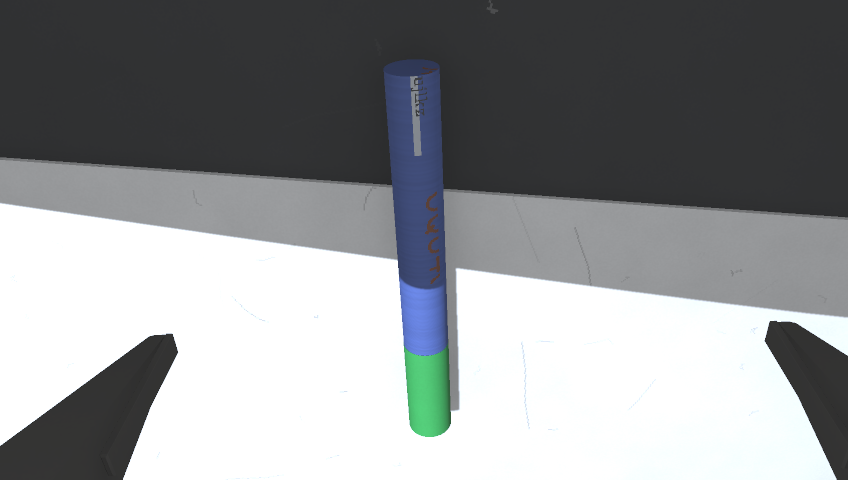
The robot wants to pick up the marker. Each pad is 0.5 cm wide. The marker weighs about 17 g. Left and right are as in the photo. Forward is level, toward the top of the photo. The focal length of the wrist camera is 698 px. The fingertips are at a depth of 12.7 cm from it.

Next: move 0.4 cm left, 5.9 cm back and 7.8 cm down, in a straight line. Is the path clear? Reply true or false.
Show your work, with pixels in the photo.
Path of the gripper's tip: [464, 336] to [442, 325]
Height above the table: 10.4 cm to 2.6 cm
Nothing is in the way.
Answer: true

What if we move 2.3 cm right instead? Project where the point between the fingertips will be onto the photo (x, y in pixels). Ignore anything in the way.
[592, 339]

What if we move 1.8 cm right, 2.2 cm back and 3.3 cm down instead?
[535, 321]

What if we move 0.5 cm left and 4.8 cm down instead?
[438, 207]

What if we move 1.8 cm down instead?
[462, 280]

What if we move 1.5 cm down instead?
[463, 289]

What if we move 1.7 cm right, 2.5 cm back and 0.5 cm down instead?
[541, 419]
